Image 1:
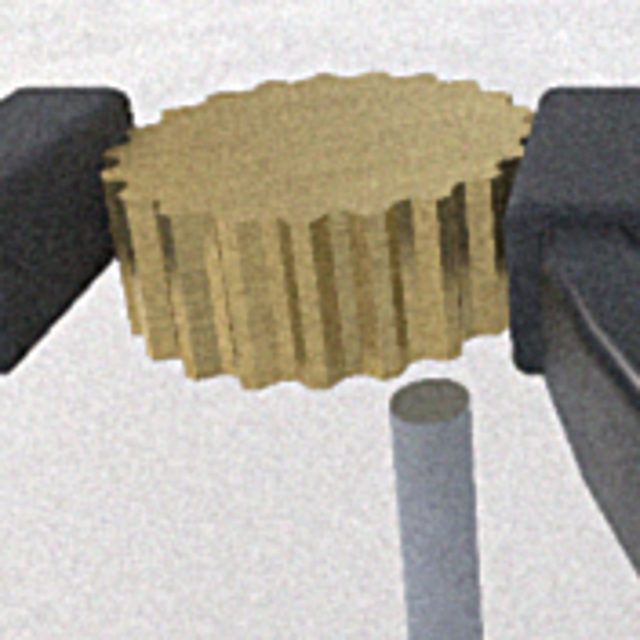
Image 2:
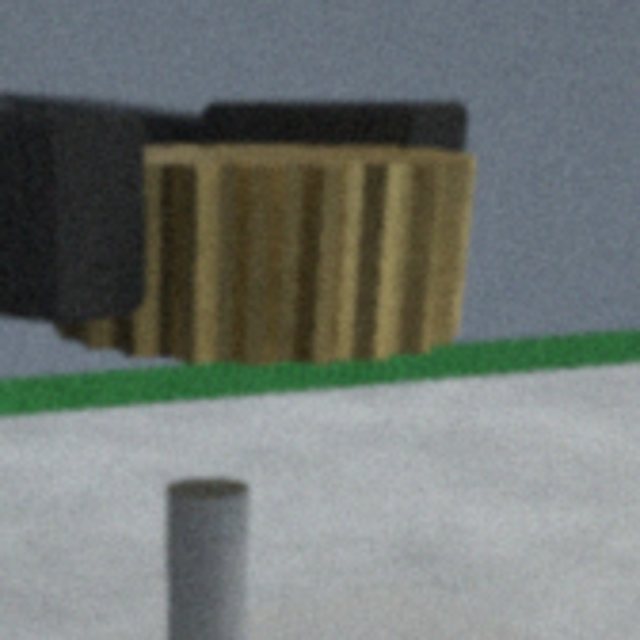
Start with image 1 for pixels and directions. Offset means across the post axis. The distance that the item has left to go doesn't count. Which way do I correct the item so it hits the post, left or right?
right
